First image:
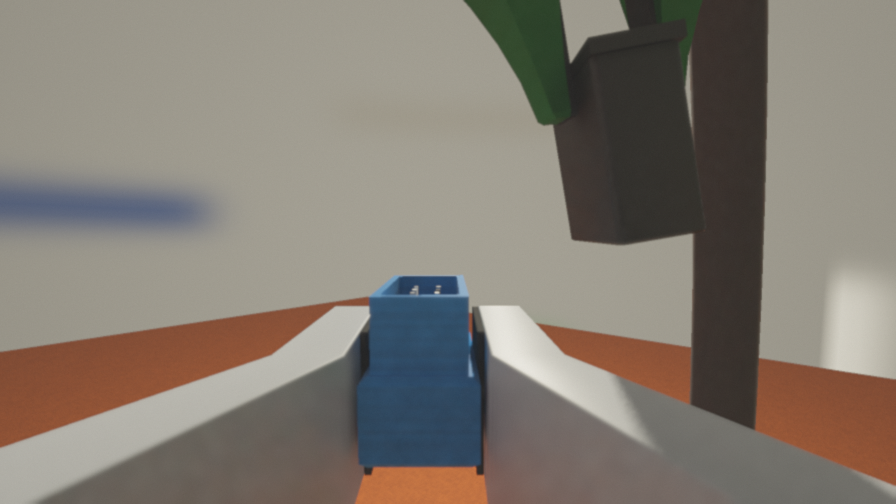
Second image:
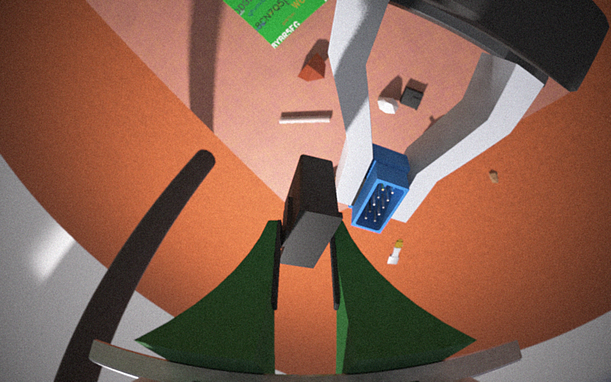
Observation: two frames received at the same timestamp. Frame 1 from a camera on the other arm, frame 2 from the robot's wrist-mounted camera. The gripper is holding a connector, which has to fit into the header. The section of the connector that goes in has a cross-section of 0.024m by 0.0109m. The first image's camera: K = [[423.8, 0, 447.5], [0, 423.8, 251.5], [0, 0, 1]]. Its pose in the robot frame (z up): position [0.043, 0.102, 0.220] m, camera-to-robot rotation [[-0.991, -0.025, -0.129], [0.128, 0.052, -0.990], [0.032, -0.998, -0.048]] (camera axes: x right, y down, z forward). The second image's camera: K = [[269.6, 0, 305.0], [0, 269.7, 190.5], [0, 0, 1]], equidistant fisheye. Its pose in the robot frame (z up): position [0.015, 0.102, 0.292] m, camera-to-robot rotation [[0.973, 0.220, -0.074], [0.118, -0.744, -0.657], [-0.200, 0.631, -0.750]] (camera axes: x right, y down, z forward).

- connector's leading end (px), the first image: x=626, y=236
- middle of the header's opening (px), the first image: x=424, y=284
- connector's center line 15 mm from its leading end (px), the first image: x=611, y=137
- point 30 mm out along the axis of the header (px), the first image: x=423, y=104
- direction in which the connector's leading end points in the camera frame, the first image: [0.17, 0.98, 0.05]
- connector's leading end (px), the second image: x=307, y=184
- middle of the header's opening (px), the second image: x=378, y=208
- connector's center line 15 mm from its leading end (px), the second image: x=307, y=216
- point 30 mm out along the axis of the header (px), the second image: x=380, y=271
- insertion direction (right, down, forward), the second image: [0.16, -0.64, 0.75]
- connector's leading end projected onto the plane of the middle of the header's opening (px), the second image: x=310, y=170
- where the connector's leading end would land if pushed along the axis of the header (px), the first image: x=625, y=289
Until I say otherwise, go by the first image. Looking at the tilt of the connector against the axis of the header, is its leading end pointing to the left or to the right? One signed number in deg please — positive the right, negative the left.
10
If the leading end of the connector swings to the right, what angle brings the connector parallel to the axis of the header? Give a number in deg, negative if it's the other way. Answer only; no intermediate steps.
-10
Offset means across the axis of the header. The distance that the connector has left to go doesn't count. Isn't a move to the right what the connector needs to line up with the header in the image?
No
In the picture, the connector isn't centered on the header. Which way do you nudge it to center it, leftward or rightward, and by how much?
Leftward, 31.7 mm
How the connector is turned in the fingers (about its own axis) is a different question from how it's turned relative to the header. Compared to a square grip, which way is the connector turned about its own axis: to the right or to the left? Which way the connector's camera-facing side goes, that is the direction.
left
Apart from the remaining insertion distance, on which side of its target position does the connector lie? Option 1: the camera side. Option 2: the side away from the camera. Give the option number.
1
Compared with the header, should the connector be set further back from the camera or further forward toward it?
Further back
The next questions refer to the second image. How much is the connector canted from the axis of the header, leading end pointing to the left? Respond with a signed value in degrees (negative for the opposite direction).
9
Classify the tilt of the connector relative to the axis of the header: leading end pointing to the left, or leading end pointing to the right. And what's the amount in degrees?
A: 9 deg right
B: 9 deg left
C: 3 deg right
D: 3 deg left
B
